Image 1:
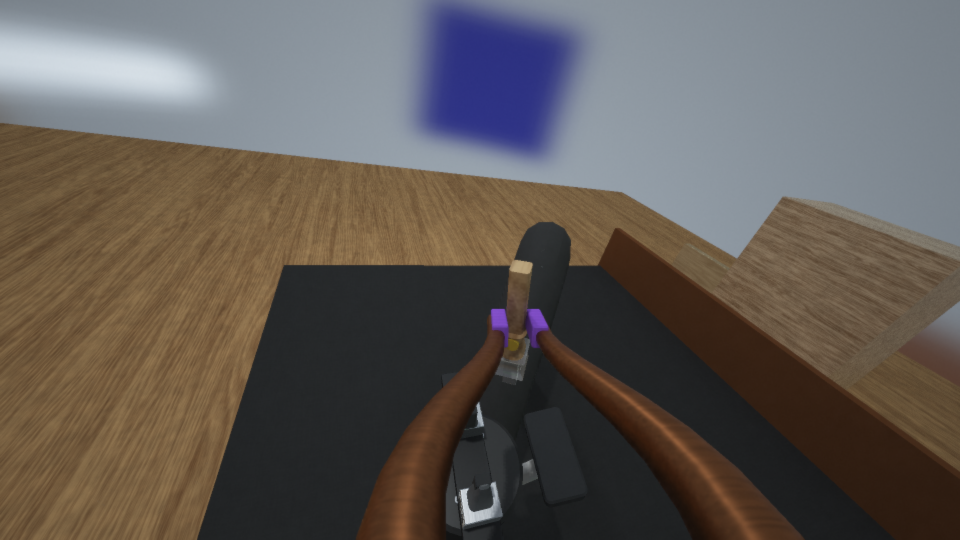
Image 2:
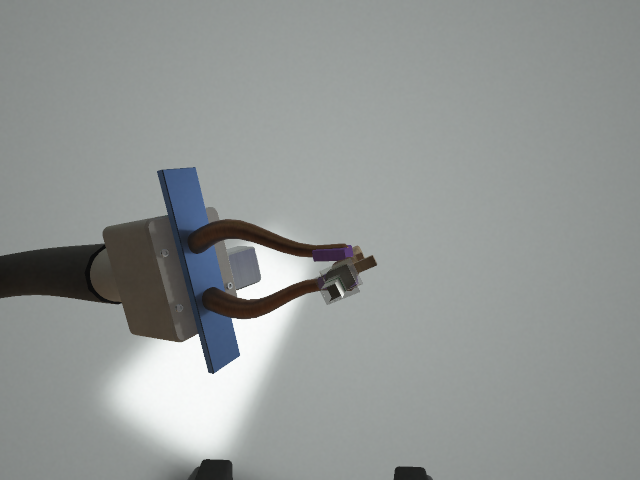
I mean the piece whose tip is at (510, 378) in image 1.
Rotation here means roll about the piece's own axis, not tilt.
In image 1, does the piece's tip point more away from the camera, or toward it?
Away
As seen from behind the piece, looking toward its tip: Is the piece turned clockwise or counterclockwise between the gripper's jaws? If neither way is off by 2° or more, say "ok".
Clockwise
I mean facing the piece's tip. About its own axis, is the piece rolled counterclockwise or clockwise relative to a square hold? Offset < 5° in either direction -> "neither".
Counterclockwise
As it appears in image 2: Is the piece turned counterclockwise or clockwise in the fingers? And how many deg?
Counterclockwise, 16°
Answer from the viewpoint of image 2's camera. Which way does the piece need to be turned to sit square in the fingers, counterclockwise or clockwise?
Clockwise
